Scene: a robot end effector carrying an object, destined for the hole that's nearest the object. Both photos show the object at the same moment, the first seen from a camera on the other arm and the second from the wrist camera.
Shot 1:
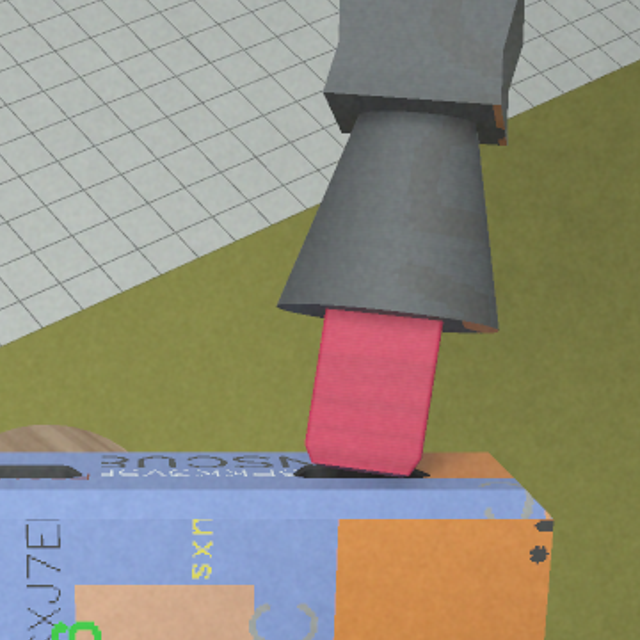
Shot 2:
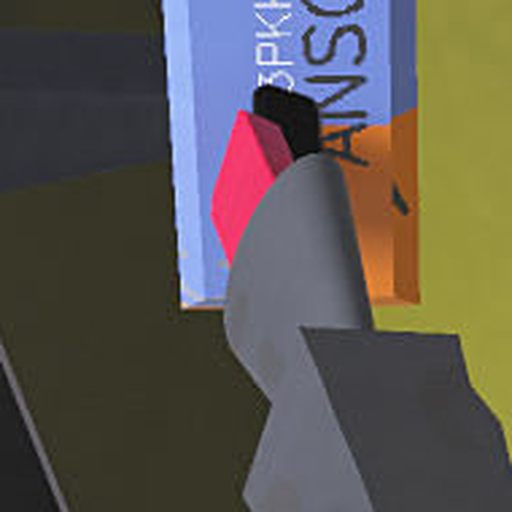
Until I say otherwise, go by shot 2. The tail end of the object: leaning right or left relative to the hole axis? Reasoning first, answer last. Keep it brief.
Leading end at (242, 155)
20 mm back along its center line: (333, 377)
If it were straight, that would be at (223, 339)
The difference has a component of 113.5 px right
At about 19.36 px/mm, that's 113.5 / 19.36 = 5.9 mm
Its tail end leans asin(5.9 / 20) = 17° that way, so its leading end points left
Answer: right

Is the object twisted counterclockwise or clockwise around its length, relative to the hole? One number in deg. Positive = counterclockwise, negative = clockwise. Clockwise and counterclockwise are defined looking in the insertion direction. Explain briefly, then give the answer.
Across its leading end, its midline runs from (224, 154) to (260, 157)
Matched to the hole, that would run from (224, 158) to (260, 152)
So it's rolled about 17° clockwise
Answer: -17

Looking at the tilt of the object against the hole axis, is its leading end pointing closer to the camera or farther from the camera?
closer
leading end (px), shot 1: (361, 470)
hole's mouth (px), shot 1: (359, 471)
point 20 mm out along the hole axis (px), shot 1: (372, 161)
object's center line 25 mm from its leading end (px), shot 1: (422, 89)
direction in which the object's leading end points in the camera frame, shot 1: [-0.15, 0.99, 0.02]
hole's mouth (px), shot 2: (288, 153)
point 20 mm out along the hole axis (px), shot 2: (275, 335)
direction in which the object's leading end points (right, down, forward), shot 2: [-0.29, -0.56, 0.78]
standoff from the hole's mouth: 0.6 mm
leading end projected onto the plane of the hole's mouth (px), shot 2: (243, 150)
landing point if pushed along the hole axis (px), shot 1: (361, 480)

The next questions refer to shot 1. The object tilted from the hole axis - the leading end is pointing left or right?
left

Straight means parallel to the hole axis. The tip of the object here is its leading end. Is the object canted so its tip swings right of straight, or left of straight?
Left
